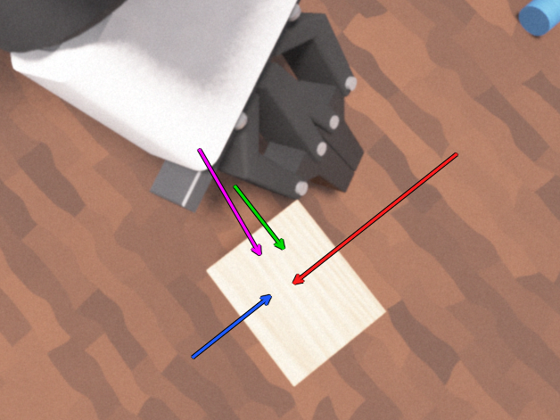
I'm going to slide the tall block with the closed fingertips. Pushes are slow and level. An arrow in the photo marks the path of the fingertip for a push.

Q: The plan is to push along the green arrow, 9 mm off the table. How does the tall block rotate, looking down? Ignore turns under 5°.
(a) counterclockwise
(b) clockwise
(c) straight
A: b
